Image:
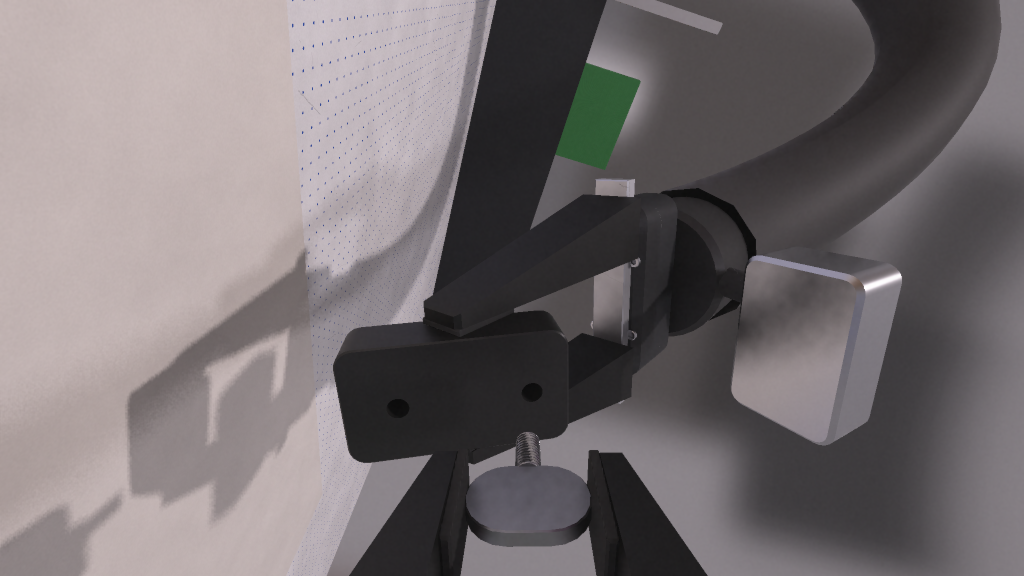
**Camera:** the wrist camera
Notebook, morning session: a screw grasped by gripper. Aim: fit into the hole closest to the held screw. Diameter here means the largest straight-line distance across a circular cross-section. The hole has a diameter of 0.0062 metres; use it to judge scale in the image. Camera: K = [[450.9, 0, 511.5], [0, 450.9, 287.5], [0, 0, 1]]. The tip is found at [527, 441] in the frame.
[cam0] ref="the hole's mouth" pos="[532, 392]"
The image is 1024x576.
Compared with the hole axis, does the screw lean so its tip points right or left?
Right
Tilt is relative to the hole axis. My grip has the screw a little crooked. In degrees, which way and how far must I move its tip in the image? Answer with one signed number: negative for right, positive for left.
10°
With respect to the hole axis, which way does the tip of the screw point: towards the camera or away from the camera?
Away
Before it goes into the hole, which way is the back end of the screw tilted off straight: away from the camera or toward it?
The back end is tilted 3° toward the camera.
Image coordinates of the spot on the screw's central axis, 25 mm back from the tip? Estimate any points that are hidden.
[528, 522]
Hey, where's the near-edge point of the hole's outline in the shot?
[529, 383]
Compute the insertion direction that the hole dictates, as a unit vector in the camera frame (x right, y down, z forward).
[-0.15, -0.31, 0.94]
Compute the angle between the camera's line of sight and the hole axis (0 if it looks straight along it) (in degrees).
33°
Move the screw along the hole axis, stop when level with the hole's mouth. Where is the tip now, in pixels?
[515, 398]
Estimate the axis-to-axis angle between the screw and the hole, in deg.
10°
